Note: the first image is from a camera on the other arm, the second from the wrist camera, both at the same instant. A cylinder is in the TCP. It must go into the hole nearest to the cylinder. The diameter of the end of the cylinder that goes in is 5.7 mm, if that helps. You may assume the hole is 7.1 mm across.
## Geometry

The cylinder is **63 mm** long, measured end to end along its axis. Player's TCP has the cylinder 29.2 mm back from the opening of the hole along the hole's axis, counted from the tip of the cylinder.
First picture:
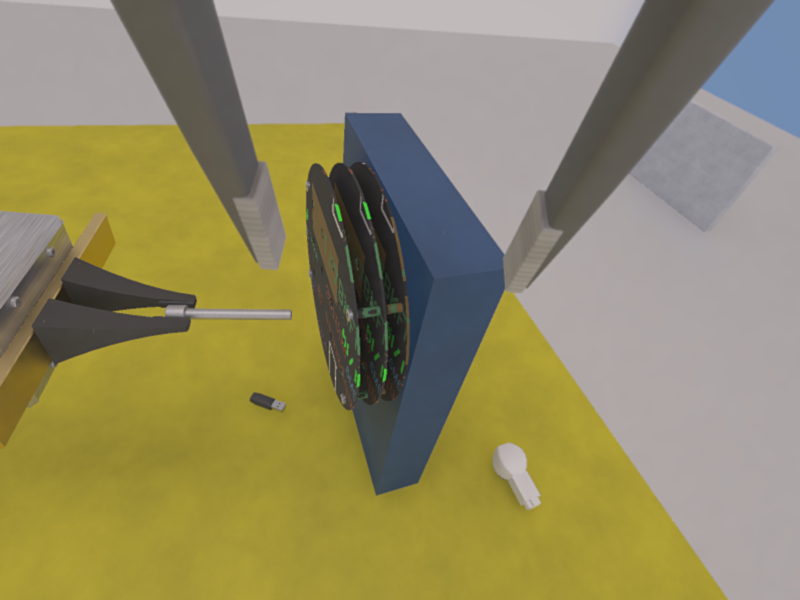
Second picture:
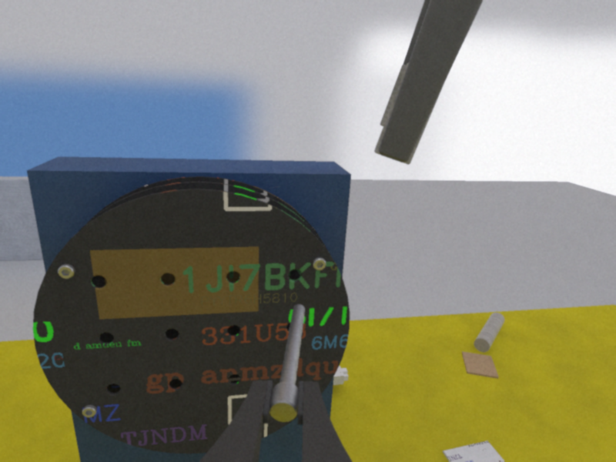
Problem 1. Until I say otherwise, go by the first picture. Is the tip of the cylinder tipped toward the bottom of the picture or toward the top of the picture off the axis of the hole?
down
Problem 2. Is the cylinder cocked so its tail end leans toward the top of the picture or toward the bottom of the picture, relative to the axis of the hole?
up
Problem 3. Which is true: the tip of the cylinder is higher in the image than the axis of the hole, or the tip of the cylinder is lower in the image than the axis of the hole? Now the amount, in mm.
lower, 0.6 mm
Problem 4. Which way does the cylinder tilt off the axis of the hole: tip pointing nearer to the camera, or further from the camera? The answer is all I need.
nearer
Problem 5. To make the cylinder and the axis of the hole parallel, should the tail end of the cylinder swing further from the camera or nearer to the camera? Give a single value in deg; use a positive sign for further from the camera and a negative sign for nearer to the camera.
-11
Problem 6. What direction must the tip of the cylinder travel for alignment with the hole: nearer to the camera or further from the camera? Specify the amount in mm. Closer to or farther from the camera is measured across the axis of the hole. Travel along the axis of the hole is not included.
nearer, 4.3 mm
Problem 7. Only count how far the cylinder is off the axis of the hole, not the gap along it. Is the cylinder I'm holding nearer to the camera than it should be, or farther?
It's farther than it should be.
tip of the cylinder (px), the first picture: (291, 314)
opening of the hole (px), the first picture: (345, 305)
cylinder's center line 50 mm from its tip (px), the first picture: (193, 314)
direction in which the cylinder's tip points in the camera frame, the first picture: [0.99, 0.01, 0.13]
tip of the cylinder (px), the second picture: (299, 309)
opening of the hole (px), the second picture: (295, 275)
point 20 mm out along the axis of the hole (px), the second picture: (301, 293)
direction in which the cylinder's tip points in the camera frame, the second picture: [0.06, -0.36, 0.93]
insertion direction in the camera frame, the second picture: [-0.18, -0.34, 0.92]
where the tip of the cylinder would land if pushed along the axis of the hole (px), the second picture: (290, 281)
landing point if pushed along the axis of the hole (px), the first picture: (344, 307)
